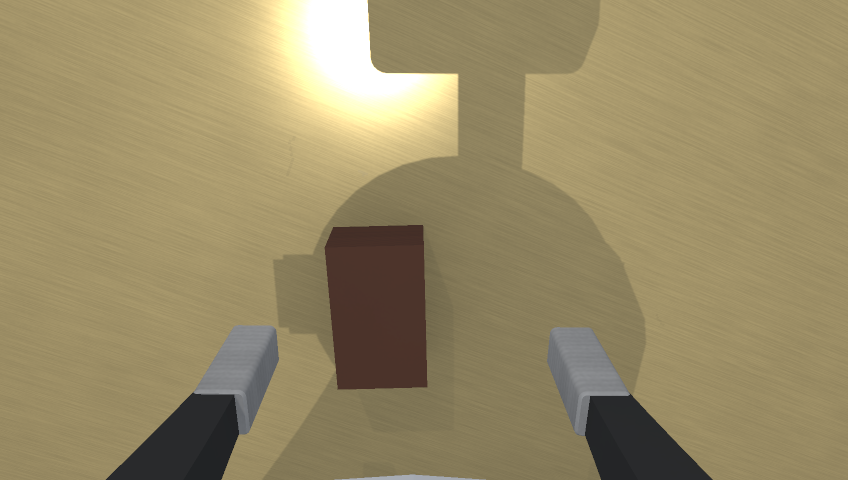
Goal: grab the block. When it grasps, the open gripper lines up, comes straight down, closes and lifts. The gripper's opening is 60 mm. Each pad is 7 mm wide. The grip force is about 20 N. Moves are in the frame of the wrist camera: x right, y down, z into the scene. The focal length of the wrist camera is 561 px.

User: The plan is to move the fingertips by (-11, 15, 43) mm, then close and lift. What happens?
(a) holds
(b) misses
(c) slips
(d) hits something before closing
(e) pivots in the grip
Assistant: a

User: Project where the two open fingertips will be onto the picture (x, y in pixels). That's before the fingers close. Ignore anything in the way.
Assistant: (279, 367) and (480, 368)
